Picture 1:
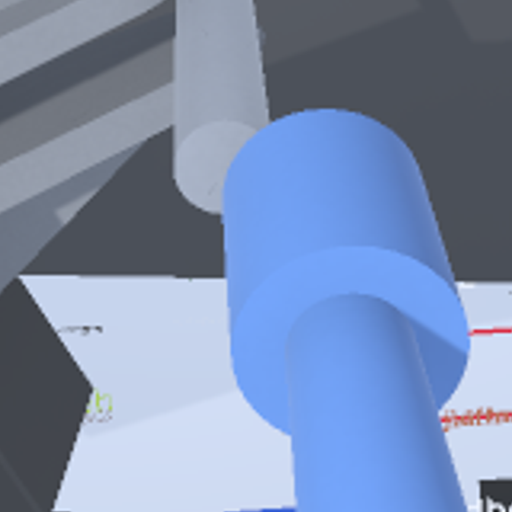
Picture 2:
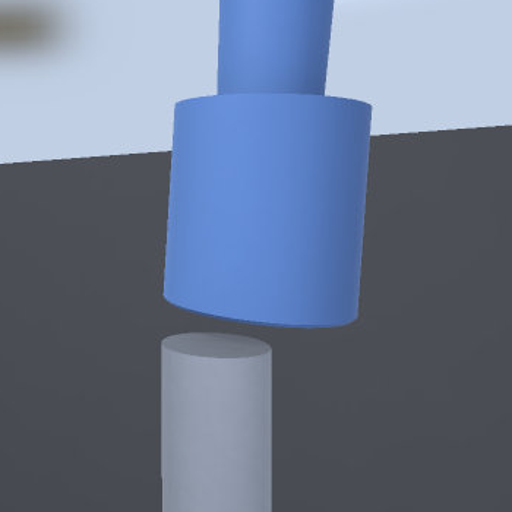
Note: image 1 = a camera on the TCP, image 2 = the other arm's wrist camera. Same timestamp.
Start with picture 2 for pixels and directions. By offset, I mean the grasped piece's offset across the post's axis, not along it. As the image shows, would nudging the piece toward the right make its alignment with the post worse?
Yes

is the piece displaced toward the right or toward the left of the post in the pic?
toward the right

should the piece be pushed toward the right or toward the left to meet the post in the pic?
toward the left

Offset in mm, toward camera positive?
-7 mm

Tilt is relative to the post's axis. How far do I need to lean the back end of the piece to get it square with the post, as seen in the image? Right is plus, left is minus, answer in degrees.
-4°

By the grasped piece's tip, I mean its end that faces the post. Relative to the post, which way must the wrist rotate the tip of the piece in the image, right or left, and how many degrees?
Right, 4 degrees

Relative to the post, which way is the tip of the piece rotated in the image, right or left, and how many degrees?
Left, 4 degrees
